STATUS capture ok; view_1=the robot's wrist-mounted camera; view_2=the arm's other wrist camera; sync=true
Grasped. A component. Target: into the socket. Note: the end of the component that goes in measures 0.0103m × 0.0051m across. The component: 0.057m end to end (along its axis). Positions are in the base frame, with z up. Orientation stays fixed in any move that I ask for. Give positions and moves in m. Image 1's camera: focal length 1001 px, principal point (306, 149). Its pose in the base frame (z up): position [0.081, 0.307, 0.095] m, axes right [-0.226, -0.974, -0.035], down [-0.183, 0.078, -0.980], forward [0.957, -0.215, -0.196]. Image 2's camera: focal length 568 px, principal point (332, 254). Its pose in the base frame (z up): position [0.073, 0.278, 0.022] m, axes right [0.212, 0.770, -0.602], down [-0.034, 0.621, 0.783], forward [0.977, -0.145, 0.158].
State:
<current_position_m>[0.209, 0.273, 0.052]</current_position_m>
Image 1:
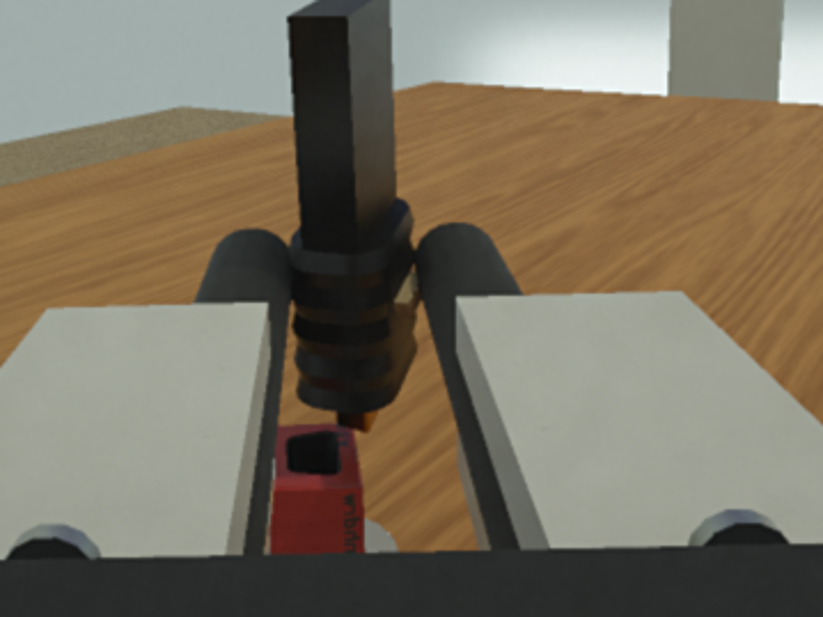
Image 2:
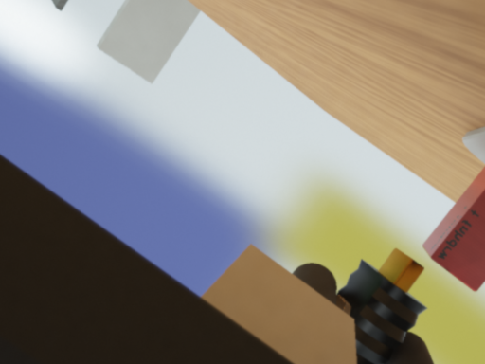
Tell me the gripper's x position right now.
0.209 m
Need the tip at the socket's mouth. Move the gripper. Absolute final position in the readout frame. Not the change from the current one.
[0.206, 0.281, 0.049]
